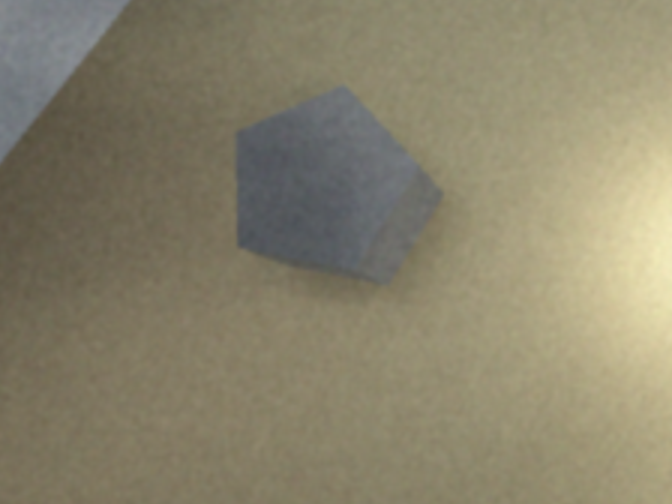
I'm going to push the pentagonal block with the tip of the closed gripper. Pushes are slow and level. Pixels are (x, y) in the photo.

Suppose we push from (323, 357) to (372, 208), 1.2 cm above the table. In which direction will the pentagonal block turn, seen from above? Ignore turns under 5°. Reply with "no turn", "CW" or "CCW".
CCW
